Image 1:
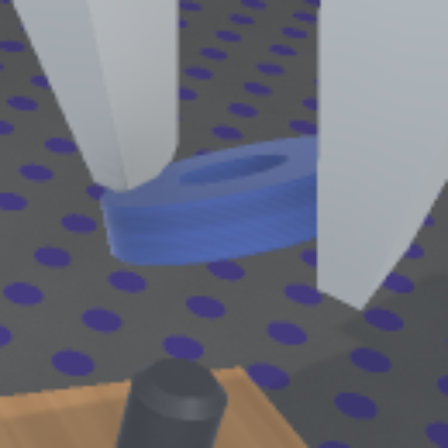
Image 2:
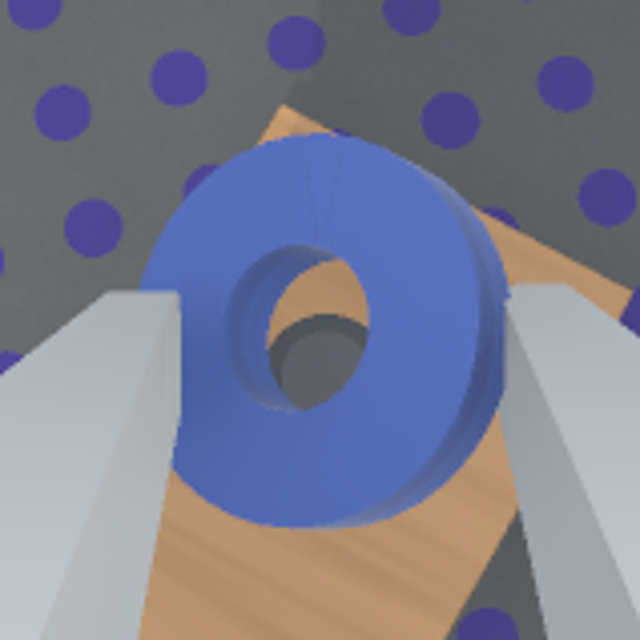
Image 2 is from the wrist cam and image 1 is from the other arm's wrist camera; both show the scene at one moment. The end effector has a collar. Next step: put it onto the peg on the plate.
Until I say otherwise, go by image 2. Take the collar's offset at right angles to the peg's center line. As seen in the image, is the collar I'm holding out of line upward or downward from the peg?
upward
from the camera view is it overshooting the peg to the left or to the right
to the right
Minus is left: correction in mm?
-1 mm
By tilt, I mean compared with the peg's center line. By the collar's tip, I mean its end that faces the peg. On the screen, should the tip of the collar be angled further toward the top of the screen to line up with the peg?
Yes
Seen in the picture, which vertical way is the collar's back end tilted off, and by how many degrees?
Up, 2°
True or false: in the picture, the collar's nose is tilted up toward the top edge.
False
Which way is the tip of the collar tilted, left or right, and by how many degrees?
Right, 28 degrees
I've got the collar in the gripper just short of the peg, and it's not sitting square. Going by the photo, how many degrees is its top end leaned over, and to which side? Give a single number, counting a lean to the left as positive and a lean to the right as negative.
28°
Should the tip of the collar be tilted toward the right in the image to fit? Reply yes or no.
no
